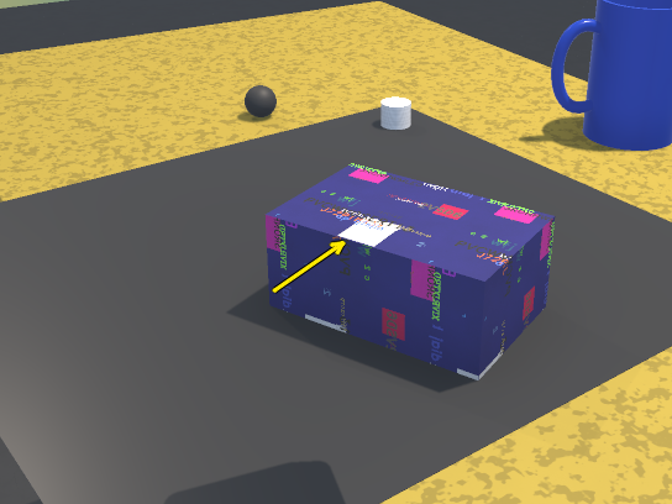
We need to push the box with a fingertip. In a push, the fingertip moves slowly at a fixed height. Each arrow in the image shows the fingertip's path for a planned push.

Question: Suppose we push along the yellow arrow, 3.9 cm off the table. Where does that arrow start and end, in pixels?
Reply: From (274, 290) to (342, 243)

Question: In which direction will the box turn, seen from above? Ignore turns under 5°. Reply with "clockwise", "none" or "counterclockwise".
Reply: clockwise
